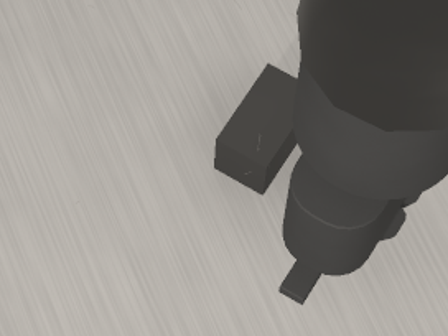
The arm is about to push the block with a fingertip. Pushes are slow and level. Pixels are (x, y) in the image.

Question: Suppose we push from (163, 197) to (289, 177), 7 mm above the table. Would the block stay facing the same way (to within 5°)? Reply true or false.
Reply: false

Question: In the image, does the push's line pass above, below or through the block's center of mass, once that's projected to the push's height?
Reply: Below it

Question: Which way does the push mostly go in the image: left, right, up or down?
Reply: right
